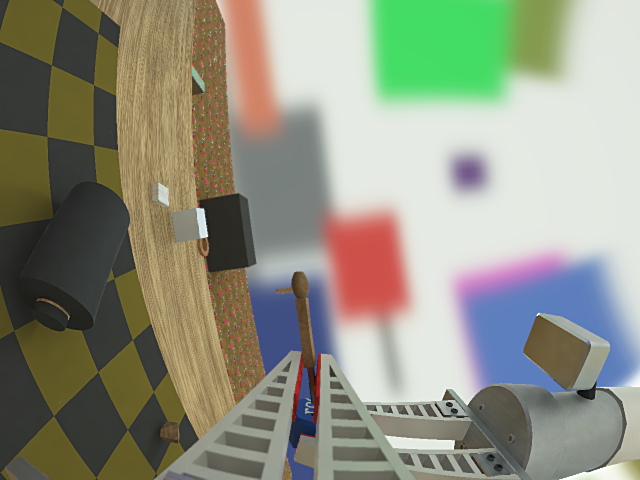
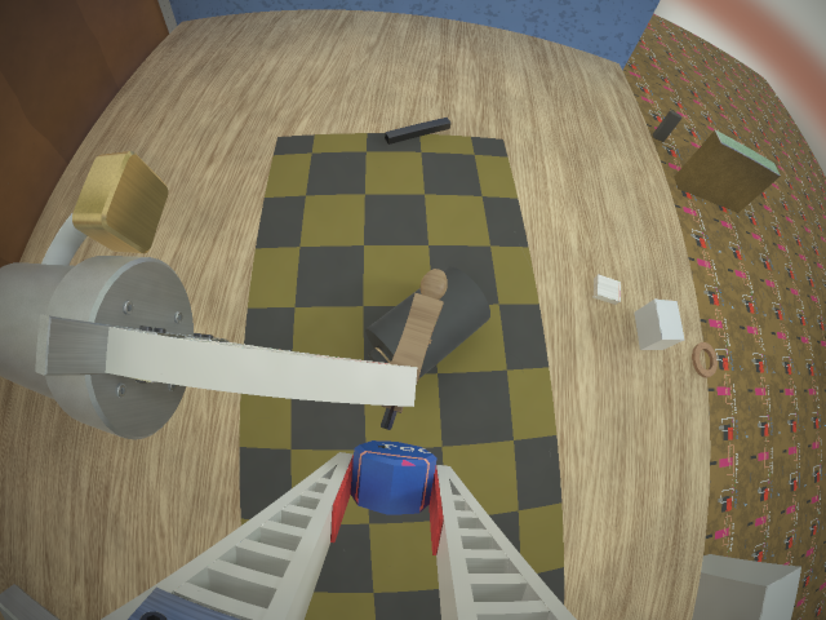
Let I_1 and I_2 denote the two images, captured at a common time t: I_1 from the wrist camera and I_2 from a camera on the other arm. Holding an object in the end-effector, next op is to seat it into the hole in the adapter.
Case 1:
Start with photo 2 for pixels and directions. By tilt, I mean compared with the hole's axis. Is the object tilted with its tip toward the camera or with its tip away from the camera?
It's tilted 13° with its tip toward the camera.
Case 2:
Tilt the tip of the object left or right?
Right
